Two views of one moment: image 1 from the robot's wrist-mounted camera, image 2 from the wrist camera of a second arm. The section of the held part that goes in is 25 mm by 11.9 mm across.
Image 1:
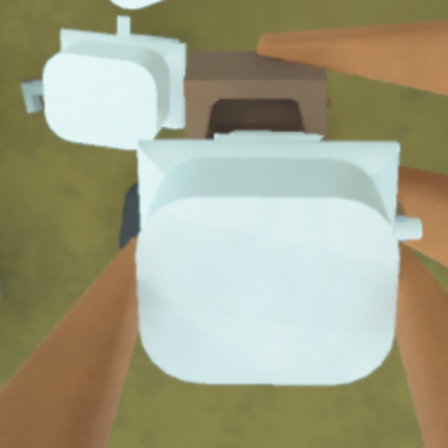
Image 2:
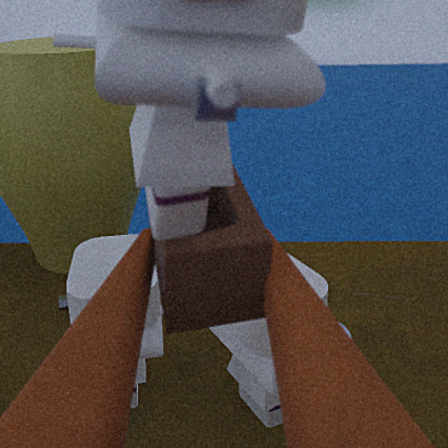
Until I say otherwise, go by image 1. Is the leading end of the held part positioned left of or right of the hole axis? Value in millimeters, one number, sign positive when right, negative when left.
3.4
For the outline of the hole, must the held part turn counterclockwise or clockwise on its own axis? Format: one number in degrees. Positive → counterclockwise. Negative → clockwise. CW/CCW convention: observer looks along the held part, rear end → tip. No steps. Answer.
1
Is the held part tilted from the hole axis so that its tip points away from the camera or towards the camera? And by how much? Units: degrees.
6° away
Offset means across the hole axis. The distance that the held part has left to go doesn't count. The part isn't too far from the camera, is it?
Yes, it is.
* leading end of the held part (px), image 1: x=268, y=151
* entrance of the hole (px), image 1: x=255, y=123
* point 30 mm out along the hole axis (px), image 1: x=252, y=181
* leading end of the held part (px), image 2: x=172, y=206
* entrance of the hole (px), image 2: x=202, y=198
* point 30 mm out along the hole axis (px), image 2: x=203, y=83
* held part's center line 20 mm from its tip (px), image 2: x=179, y=130
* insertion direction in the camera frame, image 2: [-0.01, 0.90, 0.43]
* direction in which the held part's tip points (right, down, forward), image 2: [-0.11, 0.91, 0.41]
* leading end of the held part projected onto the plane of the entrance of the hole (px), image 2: x=172, y=209
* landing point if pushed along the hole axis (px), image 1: x=268, y=150
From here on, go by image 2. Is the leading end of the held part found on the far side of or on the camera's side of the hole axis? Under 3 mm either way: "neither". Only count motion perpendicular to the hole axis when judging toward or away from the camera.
camera's side
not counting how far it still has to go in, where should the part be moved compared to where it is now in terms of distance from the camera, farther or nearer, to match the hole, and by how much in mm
farther, 4.5 mm
